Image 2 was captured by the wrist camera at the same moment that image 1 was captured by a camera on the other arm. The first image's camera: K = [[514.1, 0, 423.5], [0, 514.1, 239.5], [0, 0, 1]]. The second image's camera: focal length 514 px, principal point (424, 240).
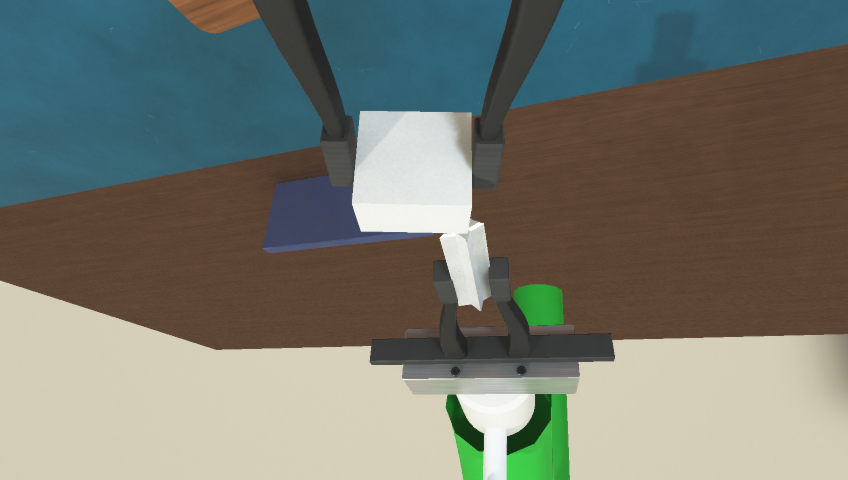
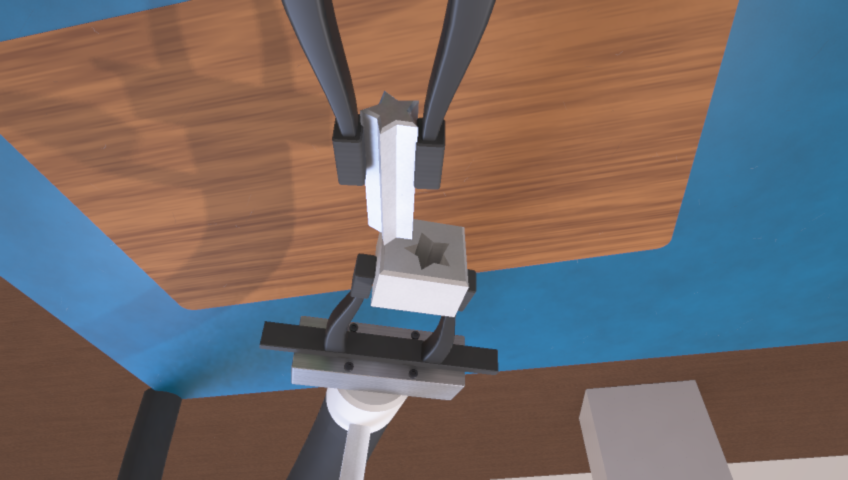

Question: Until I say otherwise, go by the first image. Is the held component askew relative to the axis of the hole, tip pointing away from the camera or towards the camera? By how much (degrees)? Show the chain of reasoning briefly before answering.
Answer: Tip at (459, 223)
50 mm back along its center line: (473, 290)
If it were straight, that would be at (453, 270)
The difference has a component of 21.0 px towards the camera
At about 2.25 px/mm, that's 21.0 / 2.25 = 9.3 mm
Its rear end leans asin(9.3 / 50) = 11° that way, so its tip points away from the camera
=> away, 11°
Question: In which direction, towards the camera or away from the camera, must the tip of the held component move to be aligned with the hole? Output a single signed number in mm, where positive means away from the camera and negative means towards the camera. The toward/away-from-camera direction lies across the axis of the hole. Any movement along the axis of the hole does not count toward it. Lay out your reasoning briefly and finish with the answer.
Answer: The first image: tip at (459, 223), hole at (410, 196)
The second image: tip at (392, 227), hole at (429, 251)
Let g be the gap along the axis, d the offset away from the first image's camera, and s the offset to the right in the first image
s ≈ 16.1 mm
In the first image it looks 10.7 mm out along the axis: 0.45 g - 0.89 d + 0.1 s = 10.7
In the second image it looks 3.6 mm out along the axis: 0.68 g + 0.71 d - 0.19 s = 3.6
Solving: g = 13.4 mm, d = -3.4 mm
=> 3.4
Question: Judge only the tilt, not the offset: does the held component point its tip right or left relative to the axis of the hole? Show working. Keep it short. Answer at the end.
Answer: Tip at (459, 223)
50 mm back along its center line: (473, 290)
If it were straight, that would be at (453, 270)
The difference has a component of 20.0 px right
At about 2.36 px/mm, that's 20.0 / 2.36 = 8.5 mm
Its rear end leans asin(8.5 / 50) = 10° that way, so its tip points left
=> left
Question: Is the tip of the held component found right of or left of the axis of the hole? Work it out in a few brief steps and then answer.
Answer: Tip at (459, 223), hole at (410, 196)
Gap along the axis ≈ 13.3 mm
Pushed straight in, it lands at (461, 206)
Its miss has a component of 50.8 px right
Scale that way ≈ 3.15 px/mm
Offset = 50.8 / 3.15 = 16.1 mm
=> right
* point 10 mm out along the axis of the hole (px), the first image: (411, 209)
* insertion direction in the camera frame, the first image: [-0.01, -0.37, -0.93]
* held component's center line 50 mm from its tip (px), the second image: (392, 123)
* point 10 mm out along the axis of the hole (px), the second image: (435, 233)
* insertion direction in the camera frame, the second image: [-0.22, 0.66, 0.72]
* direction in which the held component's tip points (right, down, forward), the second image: [-0.05, 0.53, 0.85]
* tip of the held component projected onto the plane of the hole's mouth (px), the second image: (386, 252)
